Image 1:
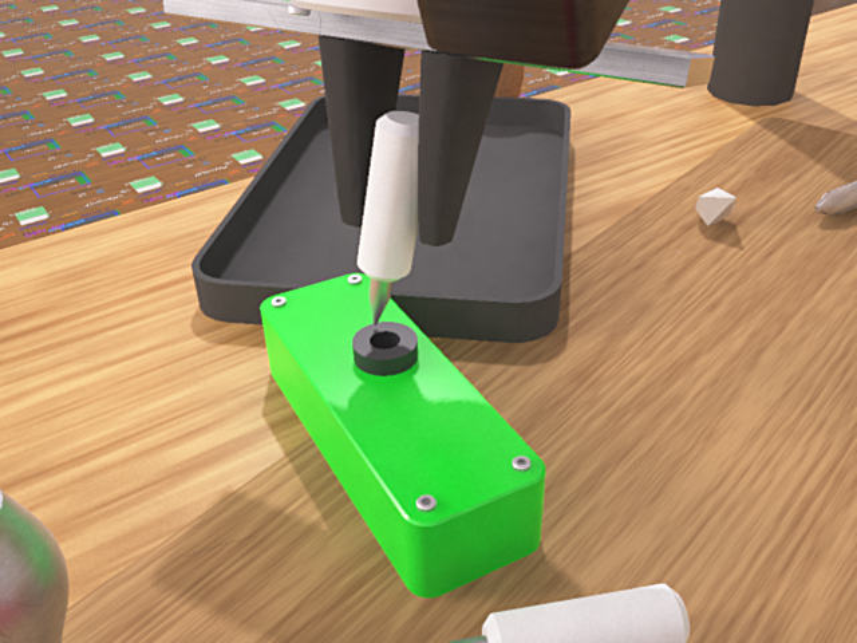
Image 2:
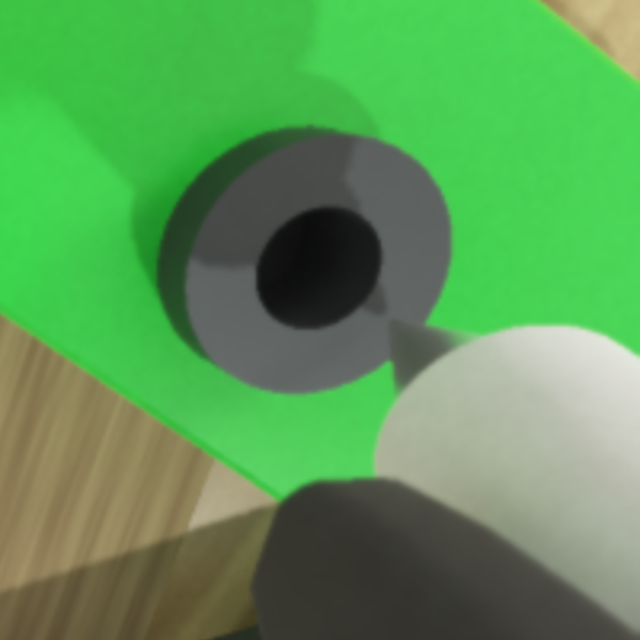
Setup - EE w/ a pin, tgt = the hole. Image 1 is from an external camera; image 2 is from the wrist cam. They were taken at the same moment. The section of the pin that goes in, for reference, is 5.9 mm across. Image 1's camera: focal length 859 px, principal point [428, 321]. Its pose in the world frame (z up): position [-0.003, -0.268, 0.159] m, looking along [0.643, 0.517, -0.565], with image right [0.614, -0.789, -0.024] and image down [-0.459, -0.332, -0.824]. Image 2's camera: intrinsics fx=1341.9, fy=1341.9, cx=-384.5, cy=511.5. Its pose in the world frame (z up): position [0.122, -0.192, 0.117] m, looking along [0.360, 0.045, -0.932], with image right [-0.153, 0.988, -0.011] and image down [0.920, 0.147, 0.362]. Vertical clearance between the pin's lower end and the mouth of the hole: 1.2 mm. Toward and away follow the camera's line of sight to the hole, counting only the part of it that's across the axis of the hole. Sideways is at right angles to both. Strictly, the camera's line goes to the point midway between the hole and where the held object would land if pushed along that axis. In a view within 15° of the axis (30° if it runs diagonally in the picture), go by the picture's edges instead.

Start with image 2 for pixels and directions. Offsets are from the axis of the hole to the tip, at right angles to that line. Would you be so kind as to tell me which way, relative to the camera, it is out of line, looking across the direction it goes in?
Away from the camera
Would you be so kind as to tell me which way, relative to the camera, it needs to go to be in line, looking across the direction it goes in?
Toward the camera
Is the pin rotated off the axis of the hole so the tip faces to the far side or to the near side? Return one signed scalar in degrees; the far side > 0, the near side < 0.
5
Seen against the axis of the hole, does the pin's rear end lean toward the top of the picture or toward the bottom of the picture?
down
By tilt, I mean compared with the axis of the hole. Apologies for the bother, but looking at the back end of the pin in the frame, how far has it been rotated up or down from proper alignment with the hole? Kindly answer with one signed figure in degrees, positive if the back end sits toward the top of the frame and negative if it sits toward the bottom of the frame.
-10°
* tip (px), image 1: [375, 324]
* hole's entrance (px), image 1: [384, 340]
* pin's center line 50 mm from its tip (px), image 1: [402, 146]
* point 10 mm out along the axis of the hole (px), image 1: [382, 308]
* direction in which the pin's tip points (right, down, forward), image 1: [-0.16, 0.84, 0.52]
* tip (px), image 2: [395, 324]
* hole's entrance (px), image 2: [318, 269]
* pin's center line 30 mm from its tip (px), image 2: [624, 557]
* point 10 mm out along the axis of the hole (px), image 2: [399, 302]
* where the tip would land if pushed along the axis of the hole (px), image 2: [386, 320]
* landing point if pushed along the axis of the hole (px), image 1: [375, 328]
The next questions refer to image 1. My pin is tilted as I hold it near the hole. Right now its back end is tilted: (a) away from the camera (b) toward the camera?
a
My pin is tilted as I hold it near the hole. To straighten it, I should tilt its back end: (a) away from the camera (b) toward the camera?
b
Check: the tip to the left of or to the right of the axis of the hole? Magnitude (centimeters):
left, 0.2 cm
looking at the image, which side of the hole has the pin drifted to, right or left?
left
